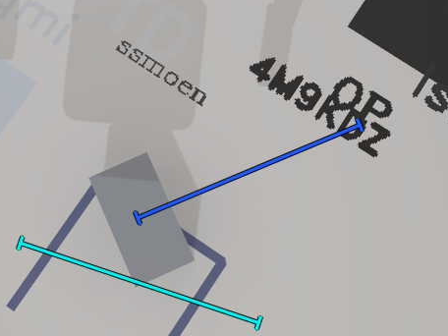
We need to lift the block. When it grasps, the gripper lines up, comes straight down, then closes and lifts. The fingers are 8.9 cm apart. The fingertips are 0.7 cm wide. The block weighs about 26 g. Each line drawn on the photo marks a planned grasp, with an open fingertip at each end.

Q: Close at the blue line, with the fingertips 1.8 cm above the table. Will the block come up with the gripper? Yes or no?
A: No
